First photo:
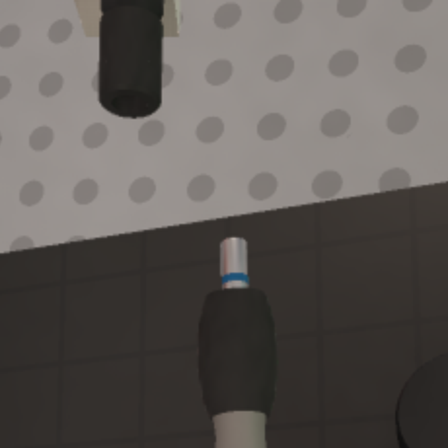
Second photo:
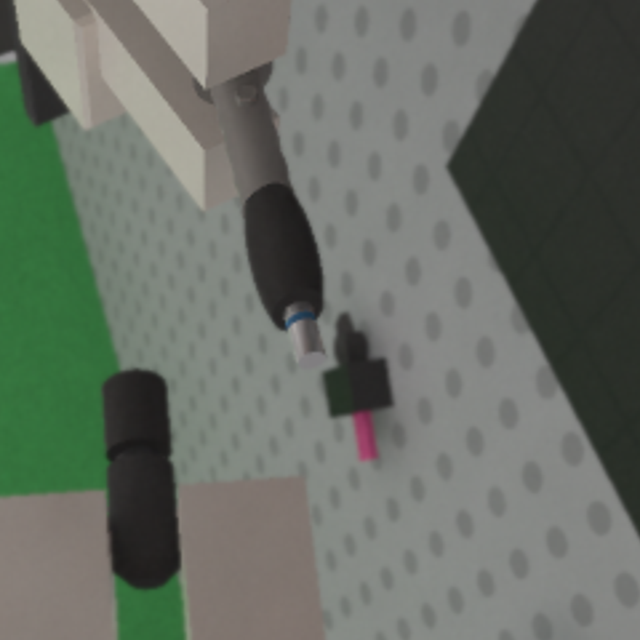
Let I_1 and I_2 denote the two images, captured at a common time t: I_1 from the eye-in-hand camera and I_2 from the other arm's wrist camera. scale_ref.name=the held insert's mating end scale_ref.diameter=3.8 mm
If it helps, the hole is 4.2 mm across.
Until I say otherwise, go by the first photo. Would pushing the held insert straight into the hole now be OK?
Not yet. Tilt the held insert's rear end 4° to the left and 6° further from the camera, pivoting on its leading end. Shift the held insert 14.0 mm to the left and 21.2 mm nearer to the camera. Then guide it straight in.
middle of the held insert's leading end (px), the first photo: (233, 243)
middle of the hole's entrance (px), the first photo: (129, 104)
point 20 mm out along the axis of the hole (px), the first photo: (125, 279)
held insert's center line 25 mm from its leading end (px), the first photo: (239, 414)
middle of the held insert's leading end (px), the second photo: (311, 360)
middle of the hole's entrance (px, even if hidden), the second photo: (134, 383)
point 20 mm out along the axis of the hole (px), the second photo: (123, 236)
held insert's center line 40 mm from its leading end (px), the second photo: (247, 127)
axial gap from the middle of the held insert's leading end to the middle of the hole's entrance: 8.3 mm
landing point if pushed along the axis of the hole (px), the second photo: (319, 419)
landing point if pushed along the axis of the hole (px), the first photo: (235, 184)

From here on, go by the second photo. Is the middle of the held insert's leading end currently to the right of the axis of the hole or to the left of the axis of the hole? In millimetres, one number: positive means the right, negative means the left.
21.0

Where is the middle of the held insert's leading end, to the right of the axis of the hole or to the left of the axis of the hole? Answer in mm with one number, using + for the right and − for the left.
21.0

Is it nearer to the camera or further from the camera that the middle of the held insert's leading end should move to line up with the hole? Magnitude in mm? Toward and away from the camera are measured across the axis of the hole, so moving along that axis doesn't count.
nearer, 14.2 mm

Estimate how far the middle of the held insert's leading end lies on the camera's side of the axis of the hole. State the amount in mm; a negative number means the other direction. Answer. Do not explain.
-14.2
